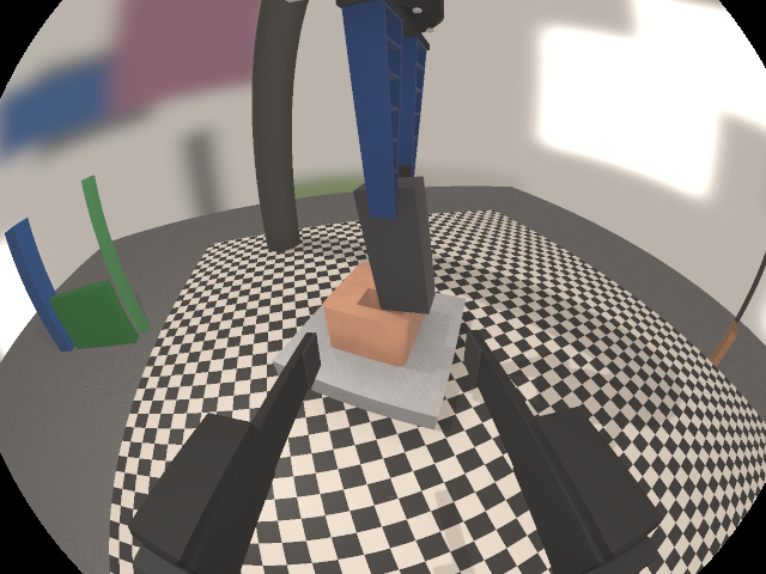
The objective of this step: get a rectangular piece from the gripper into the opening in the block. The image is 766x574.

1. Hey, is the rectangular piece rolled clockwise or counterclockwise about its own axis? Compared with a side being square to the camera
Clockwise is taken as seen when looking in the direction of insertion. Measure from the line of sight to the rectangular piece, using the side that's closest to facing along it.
clockwise
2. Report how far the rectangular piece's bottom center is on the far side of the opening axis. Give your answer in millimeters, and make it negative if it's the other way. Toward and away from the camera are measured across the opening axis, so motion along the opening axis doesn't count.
-8
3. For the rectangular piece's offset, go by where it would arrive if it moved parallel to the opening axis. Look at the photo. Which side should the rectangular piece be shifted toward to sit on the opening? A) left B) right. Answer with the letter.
A
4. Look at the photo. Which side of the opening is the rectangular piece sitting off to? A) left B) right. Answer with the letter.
B
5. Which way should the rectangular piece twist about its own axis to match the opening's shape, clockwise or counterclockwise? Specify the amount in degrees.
0°
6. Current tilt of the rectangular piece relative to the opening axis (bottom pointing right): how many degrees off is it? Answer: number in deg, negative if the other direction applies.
9
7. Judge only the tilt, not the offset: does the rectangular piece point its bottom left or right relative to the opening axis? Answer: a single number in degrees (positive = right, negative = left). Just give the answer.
9
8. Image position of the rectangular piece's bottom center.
(408, 301)
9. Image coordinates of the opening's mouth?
(384, 300)
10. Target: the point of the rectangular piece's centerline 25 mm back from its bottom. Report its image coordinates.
(404, 277)
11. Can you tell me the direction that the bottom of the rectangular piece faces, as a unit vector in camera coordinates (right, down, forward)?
[0.16, 0.82, 0.55]
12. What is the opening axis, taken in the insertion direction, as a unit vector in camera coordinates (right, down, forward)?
[-0.01, 0.86, 0.52]
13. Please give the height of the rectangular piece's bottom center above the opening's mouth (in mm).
6
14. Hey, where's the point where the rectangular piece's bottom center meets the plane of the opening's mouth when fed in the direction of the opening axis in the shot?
(408, 307)
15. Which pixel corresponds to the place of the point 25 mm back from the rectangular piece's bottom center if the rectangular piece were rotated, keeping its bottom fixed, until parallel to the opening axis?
(409, 276)
